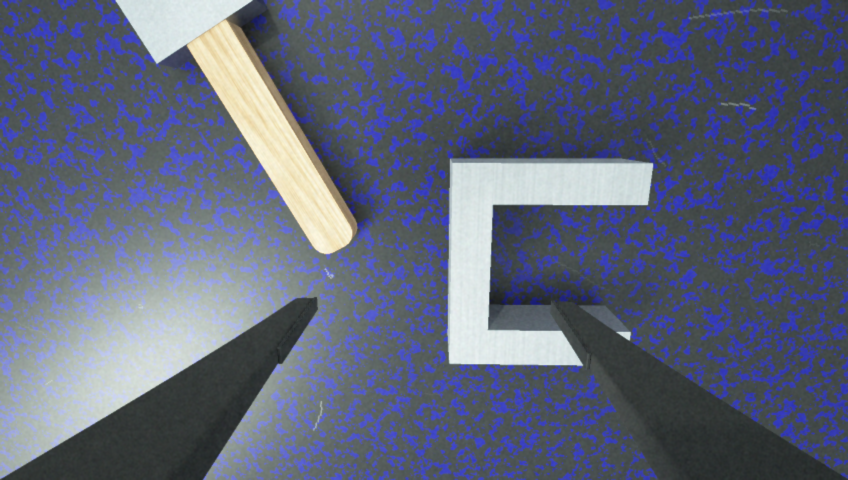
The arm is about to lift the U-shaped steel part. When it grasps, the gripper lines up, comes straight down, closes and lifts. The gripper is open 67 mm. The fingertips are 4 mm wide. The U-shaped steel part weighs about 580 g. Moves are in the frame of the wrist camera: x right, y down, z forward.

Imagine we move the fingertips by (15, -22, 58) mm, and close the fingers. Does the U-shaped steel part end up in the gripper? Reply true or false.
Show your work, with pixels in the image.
Open fingertips: (386, 230) and (544, 232)
Their height above the table: 5 mm
Way in: clear.
The fingers overlap it by 20 mm from their tips.
Width at the pads: 14 mm
Once gripped, the pads press on it head-on.
Weight: about 580 g
Center of mass: (518, 260), 24 mm horizontally from the middle of where it's gripped
The pads can hold that.
Answer: true

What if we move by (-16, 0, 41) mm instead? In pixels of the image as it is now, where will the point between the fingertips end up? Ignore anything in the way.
(390, 288)

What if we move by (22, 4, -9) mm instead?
(515, 326)

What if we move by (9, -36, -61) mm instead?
(508, 121)
